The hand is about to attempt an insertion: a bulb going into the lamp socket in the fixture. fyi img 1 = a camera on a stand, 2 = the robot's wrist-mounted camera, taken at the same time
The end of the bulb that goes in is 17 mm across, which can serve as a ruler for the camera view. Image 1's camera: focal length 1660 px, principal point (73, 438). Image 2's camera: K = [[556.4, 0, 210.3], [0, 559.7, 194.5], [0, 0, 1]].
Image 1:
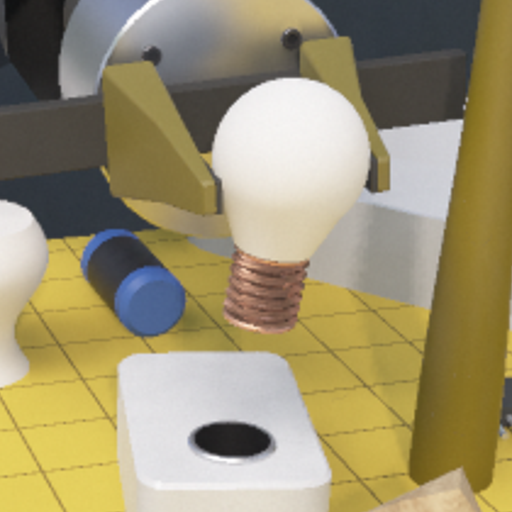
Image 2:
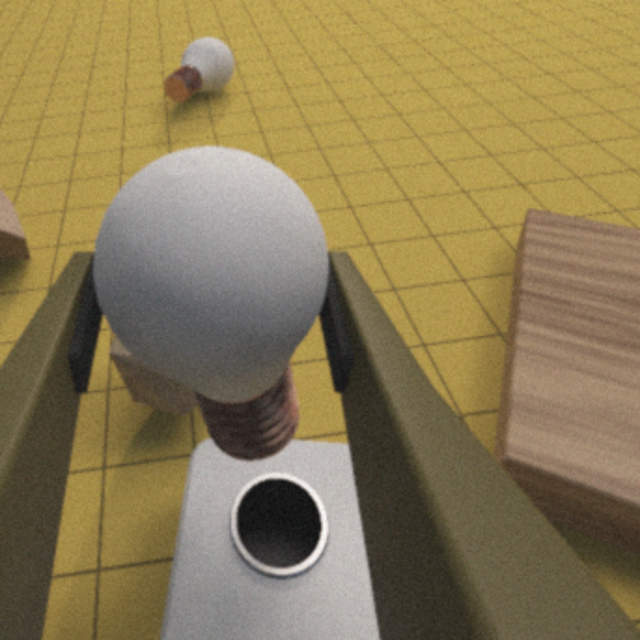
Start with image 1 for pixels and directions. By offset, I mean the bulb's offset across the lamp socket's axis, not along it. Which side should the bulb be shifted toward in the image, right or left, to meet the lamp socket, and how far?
Left, 4.4 mm
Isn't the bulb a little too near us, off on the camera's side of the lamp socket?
Yes
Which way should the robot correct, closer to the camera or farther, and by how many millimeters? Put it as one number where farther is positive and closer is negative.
+1.8 mm
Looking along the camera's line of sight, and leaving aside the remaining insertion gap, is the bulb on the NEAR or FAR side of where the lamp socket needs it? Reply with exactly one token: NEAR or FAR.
NEAR
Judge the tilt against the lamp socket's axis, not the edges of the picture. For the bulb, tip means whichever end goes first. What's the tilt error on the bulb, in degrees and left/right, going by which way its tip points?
7° left
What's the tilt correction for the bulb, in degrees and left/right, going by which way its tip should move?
7° right
